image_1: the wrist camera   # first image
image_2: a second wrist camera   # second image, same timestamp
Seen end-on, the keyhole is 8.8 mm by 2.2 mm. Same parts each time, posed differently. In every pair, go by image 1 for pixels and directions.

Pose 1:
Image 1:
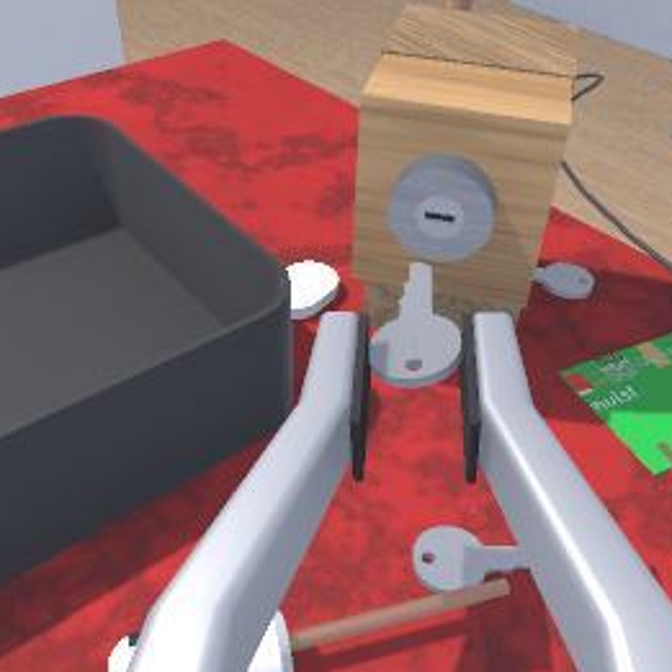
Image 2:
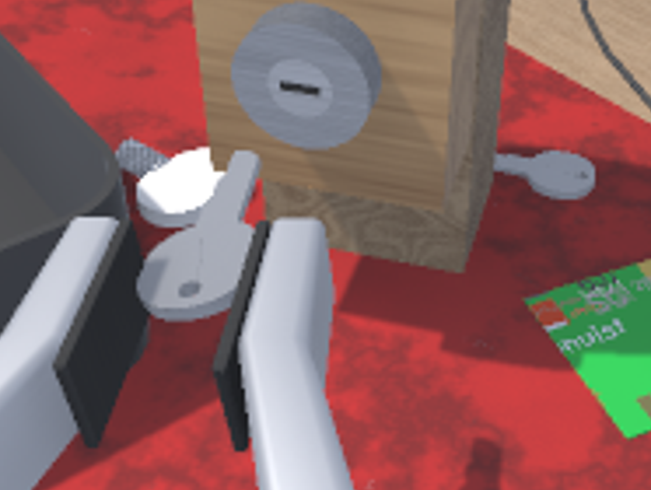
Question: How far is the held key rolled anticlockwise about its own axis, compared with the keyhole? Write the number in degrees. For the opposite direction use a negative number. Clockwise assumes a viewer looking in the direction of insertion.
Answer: 15

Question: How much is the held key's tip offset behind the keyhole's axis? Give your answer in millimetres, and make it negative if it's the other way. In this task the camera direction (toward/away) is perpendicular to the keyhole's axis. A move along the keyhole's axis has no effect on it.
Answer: -0.3

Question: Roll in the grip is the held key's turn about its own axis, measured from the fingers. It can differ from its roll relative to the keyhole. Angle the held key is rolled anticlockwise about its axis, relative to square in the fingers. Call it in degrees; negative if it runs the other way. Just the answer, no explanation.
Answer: 10

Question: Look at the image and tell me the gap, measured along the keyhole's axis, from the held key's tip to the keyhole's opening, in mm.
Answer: 26.4 mm

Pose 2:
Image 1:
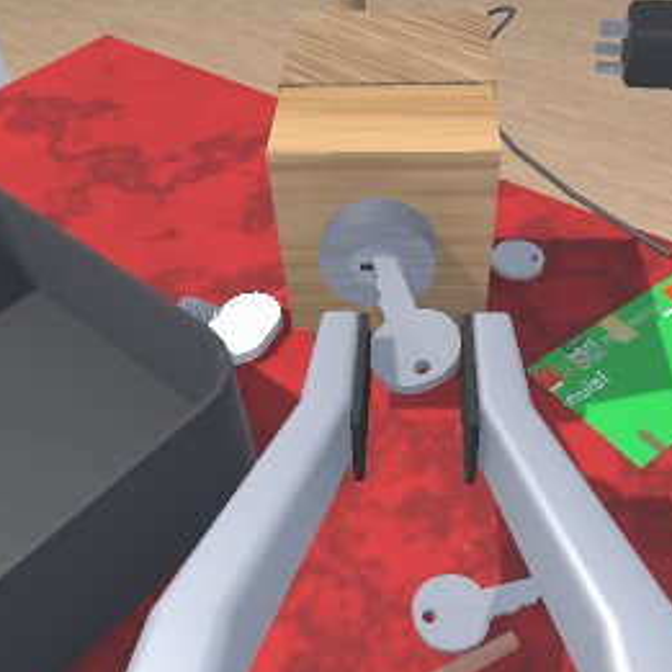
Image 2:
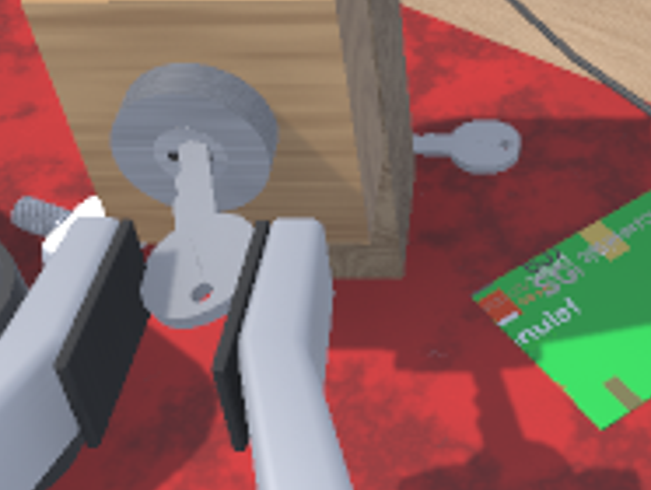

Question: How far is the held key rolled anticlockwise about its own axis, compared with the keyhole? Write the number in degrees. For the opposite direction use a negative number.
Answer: 16

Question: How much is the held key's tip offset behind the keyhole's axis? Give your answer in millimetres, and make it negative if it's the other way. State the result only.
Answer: -3.2

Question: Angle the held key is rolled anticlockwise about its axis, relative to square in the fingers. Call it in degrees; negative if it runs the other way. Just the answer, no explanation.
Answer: 15

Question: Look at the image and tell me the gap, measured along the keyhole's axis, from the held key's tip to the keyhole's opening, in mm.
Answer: 0.6 mm

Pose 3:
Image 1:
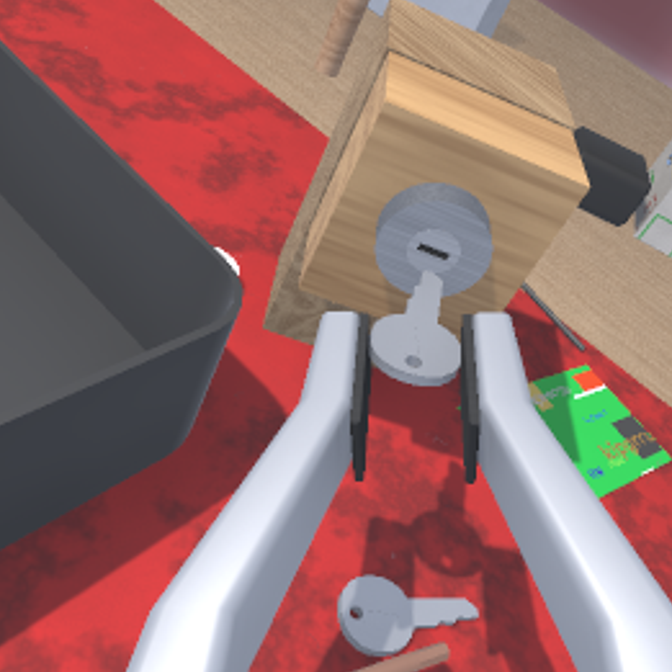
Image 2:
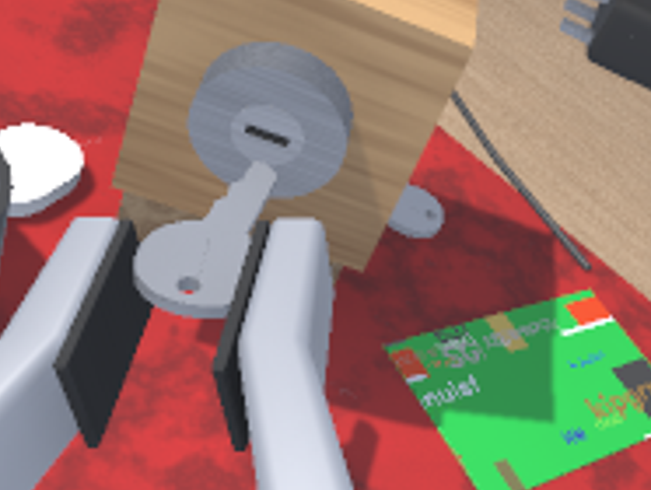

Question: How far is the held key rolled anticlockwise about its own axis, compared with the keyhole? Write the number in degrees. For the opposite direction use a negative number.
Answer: 11

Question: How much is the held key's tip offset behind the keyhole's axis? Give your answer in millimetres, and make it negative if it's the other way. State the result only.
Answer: 5.0

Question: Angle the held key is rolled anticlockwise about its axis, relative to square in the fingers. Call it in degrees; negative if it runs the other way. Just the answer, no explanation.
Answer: -14

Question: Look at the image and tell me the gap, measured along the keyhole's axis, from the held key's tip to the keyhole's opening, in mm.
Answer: 3.2 mm
